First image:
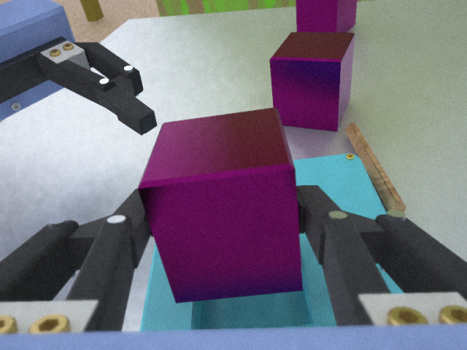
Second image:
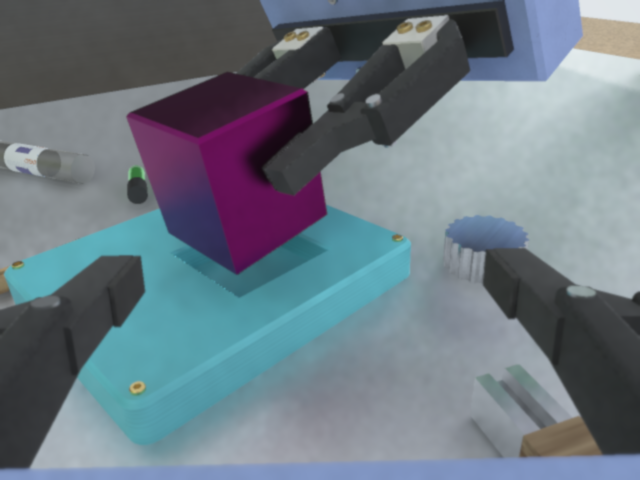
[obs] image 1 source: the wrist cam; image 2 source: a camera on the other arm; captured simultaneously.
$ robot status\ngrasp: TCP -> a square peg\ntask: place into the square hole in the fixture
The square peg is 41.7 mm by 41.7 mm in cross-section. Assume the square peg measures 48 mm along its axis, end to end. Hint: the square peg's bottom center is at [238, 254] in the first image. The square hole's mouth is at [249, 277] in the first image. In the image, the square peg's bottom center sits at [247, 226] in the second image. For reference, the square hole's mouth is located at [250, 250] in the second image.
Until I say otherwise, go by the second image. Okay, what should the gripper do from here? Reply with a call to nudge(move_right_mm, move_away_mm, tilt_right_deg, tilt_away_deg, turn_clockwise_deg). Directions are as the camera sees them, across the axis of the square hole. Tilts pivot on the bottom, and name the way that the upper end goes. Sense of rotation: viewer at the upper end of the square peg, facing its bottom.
nudge(0.0, 3.3, 7, 5, 0)
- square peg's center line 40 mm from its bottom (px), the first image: [221, 162]
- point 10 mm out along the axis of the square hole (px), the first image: [246, 261]
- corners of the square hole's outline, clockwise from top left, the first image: [198, 241], [294, 230], [313, 322], [193, 333]
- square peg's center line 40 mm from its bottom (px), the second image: [221, 124]
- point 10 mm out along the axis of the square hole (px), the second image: [247, 227]
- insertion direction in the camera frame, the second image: [0.04, 0.87, 0.49]
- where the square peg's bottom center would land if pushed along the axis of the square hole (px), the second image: [251, 254]
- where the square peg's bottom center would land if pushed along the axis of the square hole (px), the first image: [241, 273]
